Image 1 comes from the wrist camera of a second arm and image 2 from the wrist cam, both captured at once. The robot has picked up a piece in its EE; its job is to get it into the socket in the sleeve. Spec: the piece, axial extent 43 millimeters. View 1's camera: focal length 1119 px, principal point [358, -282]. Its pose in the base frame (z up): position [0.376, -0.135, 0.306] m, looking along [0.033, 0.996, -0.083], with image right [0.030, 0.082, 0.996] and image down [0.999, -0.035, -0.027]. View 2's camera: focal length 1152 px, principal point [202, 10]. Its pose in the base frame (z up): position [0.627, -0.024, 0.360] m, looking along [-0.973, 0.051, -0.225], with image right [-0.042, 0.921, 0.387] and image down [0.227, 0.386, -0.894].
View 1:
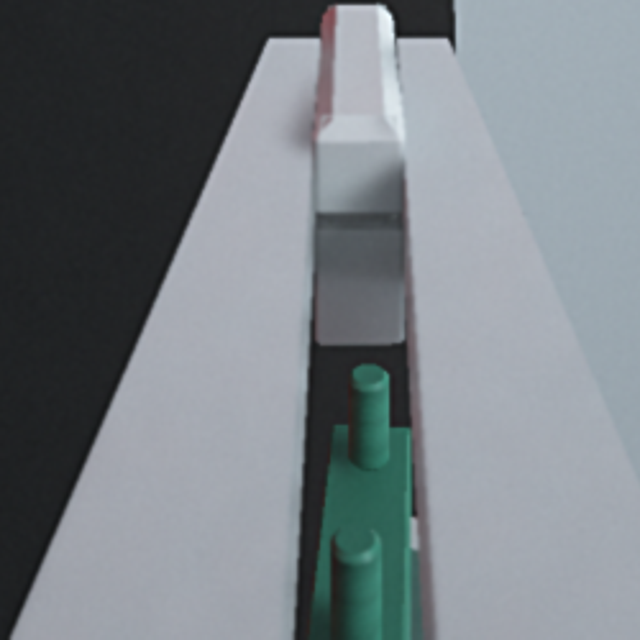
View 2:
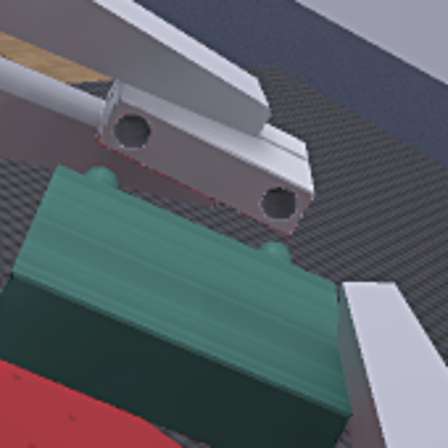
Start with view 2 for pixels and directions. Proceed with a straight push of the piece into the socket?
Not yet. Tilt the piece's tail end 2° right, pivoting on its leading end. Turn it 4° clockwise, as seen from its tail end. Move the piece 2.7 mm right and 1.9 mm to the far side. Then push it straight in.
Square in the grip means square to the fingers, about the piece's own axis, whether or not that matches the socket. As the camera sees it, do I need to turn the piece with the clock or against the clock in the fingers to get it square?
against
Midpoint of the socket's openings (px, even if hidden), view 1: [358, 246]
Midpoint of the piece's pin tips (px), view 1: [362, 447]
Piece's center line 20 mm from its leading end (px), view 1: [362, 609]
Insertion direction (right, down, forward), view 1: [0.00, -1.00, -0.08]
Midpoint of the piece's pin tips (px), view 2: [186, 219]
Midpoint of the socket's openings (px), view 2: [206, 168]
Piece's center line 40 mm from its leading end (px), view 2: [166, 369]
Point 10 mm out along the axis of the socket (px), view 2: [205, 193]
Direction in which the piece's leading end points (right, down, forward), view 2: [0.05, -0.26, 0.97]
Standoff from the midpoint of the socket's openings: 23.2 mm
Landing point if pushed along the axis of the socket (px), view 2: [190, 157]
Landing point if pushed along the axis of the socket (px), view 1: [362, 262]
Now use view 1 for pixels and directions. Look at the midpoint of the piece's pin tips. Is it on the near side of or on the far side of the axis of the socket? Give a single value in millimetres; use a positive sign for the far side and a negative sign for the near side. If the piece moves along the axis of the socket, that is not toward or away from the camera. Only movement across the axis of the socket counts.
-3.3
